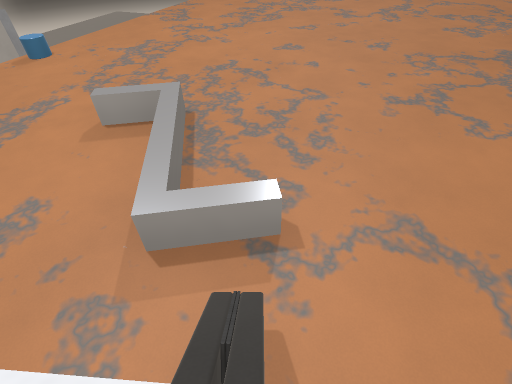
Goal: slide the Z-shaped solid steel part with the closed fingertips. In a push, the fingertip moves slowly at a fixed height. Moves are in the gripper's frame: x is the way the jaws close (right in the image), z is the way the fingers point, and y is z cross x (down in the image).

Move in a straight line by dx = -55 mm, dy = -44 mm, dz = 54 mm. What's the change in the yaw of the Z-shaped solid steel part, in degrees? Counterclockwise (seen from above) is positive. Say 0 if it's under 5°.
-10

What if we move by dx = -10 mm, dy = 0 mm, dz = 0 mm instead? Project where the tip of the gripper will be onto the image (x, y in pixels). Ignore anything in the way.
(211, 308)

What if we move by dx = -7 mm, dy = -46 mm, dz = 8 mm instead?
(219, 184)
